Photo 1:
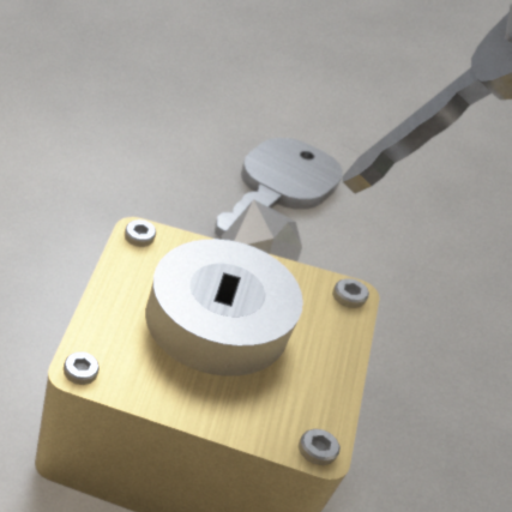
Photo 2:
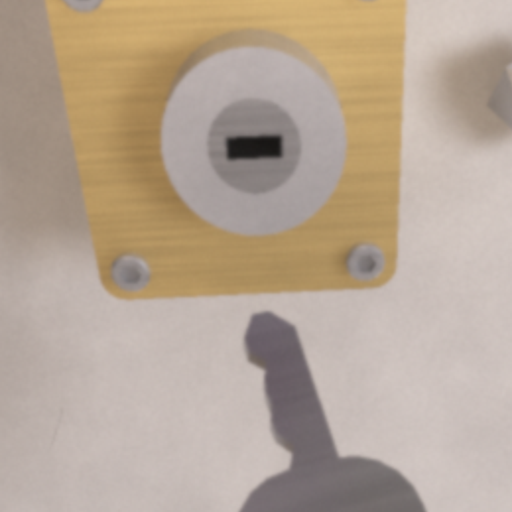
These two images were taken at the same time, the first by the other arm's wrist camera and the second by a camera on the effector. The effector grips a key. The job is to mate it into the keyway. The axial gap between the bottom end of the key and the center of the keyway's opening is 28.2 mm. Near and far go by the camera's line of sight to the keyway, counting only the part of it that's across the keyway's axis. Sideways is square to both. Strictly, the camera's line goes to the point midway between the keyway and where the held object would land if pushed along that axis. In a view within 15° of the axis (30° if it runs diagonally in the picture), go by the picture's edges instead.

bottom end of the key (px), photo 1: [348, 185]
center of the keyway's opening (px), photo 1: [227, 289]
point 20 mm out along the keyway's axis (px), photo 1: [257, 205]
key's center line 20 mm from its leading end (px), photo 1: [469, 90]
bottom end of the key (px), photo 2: [260, 318]
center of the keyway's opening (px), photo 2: [254, 147]
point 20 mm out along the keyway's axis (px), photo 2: [254, 204]
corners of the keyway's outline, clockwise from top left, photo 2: [225, 136], [282, 134], [283, 157], [227, 160]
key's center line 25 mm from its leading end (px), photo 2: [316, 491]
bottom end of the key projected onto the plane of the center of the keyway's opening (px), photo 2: [259, 225]
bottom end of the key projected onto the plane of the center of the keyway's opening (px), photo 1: [292, 308]

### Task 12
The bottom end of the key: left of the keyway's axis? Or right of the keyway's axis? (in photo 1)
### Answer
right

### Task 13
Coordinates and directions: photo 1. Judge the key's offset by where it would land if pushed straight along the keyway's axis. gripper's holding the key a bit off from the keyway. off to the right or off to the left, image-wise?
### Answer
to the right

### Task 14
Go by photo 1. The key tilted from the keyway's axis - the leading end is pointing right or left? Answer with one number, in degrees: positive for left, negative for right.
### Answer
29

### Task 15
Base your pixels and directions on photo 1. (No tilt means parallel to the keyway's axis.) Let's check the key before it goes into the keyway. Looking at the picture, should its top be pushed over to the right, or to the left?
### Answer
Left

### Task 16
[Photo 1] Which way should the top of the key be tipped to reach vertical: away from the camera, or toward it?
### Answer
toward

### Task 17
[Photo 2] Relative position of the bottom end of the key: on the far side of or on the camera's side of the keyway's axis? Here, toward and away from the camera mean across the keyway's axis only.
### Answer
far side

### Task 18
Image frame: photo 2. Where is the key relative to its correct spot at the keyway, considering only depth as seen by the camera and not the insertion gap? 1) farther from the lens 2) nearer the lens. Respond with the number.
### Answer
1
